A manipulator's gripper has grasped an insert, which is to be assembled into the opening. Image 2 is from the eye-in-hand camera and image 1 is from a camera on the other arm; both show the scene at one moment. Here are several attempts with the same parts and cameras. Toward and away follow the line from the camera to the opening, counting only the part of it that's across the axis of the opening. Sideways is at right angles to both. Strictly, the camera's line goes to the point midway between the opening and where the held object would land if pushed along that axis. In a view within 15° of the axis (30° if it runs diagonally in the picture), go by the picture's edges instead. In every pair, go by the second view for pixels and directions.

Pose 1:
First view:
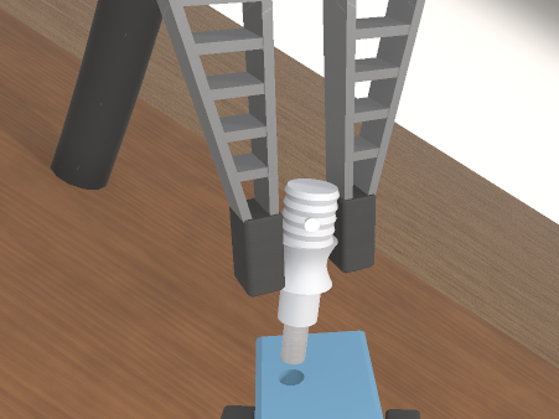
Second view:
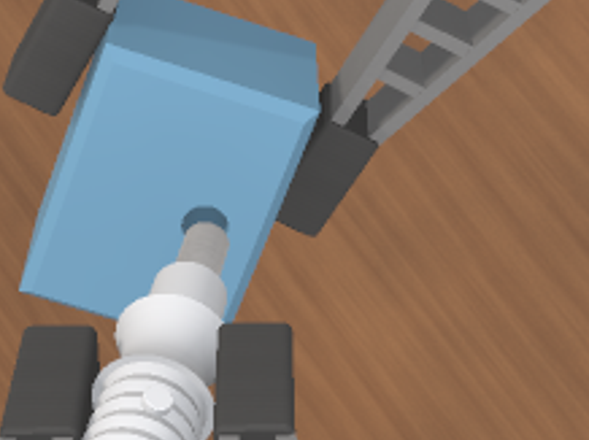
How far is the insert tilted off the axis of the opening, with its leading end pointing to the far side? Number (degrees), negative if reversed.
-3.6
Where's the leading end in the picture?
[207, 240]
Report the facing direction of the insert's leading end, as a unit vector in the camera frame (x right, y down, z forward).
[0.18, -0.38, 0.91]

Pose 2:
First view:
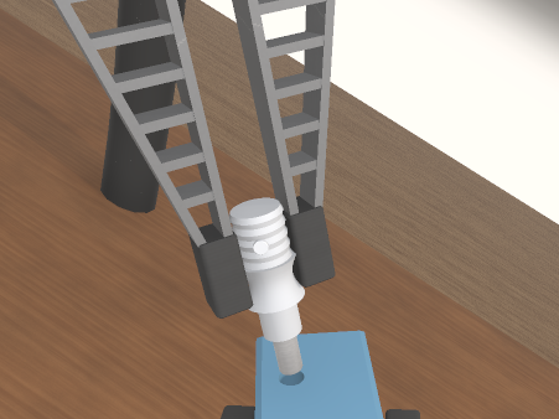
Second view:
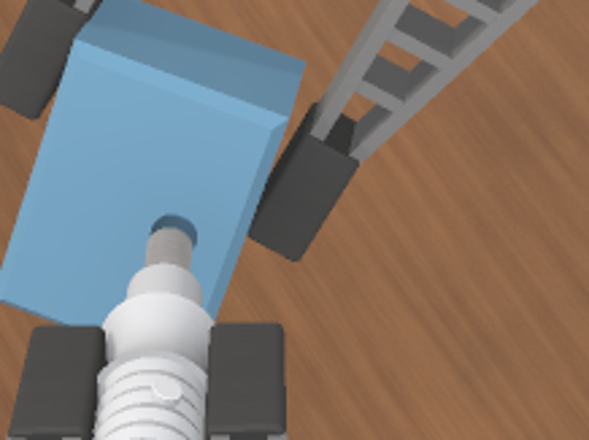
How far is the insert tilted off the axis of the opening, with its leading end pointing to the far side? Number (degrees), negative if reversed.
-2.8
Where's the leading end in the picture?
[169, 245]
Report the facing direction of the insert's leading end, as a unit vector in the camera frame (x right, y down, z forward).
[0.02, -0.34, 0.94]

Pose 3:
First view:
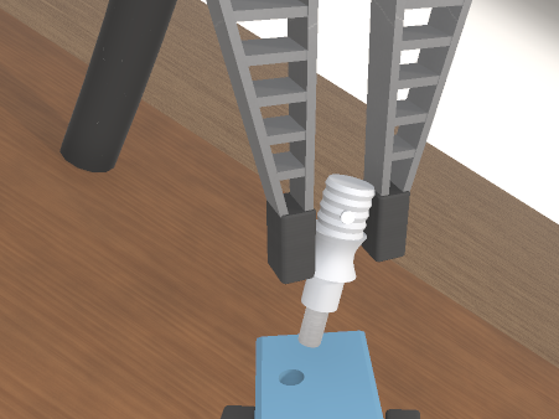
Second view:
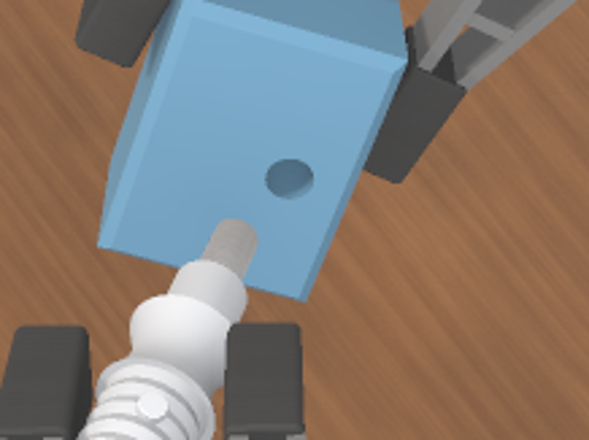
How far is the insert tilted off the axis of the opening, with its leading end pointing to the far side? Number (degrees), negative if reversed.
-1.8
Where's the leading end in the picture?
[237, 236]
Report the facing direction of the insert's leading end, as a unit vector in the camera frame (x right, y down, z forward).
[0.30, -0.42, 0.86]

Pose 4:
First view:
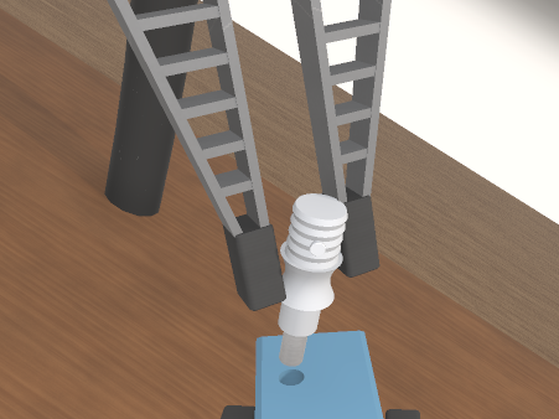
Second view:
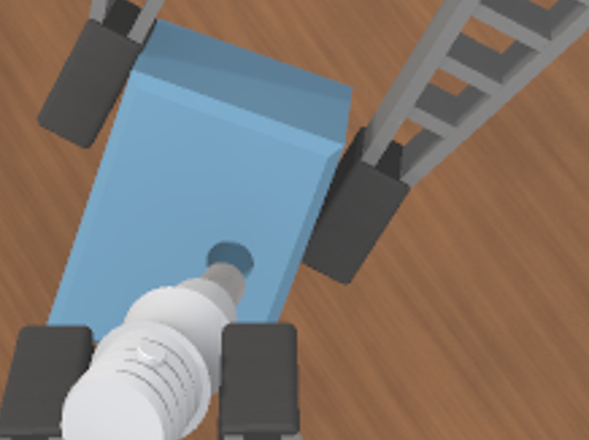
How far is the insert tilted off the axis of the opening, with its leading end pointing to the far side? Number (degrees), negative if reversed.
5.8
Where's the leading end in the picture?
[224, 283]
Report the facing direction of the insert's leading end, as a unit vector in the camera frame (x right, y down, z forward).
[0.26, -0.10, 0.96]

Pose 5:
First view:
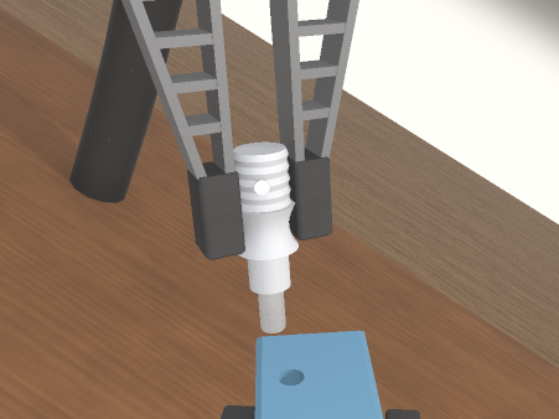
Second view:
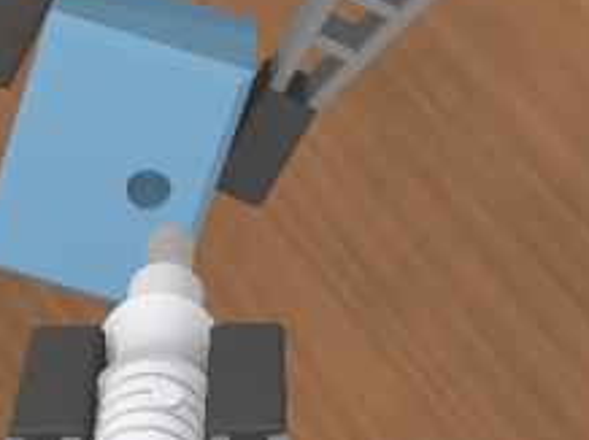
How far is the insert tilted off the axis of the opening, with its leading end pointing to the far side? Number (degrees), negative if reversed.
-6.1
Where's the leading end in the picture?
[171, 242]
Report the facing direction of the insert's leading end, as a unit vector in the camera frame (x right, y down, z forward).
[0.03, -0.36, 0.93]
